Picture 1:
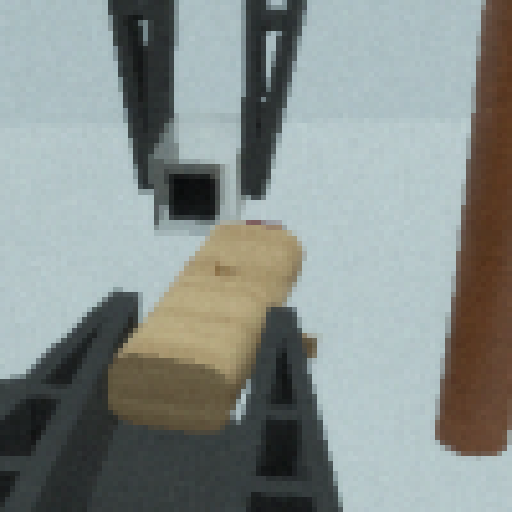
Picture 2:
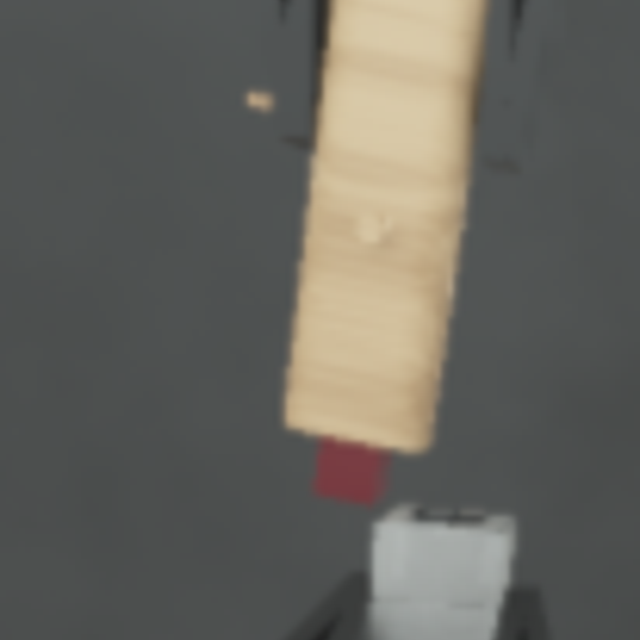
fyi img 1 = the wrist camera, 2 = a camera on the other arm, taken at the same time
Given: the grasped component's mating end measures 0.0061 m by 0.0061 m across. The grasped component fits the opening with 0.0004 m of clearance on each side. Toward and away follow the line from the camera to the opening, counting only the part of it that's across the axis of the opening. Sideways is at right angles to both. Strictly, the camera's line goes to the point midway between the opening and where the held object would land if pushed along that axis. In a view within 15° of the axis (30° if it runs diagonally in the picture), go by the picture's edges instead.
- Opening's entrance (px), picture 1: [193, 198]
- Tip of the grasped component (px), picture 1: [264, 239]
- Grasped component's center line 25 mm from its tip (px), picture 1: [228, 298]
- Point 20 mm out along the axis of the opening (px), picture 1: [170, 250]
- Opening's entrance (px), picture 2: [447, 518]
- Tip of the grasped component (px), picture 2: [350, 495]
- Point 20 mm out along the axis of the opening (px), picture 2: [459, 318]
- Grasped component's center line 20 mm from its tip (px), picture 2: [375, 304]
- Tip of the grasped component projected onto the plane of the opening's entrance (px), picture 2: [350, 501]
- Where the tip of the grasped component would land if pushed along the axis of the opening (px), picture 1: [264, 238]

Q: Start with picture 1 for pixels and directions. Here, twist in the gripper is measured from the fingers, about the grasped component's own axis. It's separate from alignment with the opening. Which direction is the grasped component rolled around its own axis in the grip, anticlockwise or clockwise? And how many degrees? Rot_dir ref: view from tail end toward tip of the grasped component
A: Hard to tell from this view: somewhere between 22° clockwise and 11° anticlockwise. I'd look again from closer, or from another side.

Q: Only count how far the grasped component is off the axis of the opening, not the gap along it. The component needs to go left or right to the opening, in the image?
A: Left

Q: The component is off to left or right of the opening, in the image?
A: Right

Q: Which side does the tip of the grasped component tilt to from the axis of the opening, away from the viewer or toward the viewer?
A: Away

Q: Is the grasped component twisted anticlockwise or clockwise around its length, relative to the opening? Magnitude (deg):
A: Can't tell exactly from this view: probably between 21° clockwise and 12° anticlockwise. A closer look or another angle would help.

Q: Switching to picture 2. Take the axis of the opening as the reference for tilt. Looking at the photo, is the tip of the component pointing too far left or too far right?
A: It's pointing too far left.

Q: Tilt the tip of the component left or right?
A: Right

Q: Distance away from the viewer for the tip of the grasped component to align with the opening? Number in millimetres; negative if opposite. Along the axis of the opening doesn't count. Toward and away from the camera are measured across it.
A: -7.5

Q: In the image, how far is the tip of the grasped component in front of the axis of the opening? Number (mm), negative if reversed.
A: -7.5

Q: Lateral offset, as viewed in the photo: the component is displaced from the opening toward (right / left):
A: Left

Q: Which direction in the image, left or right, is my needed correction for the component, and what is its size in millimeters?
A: Right, 9.9 mm
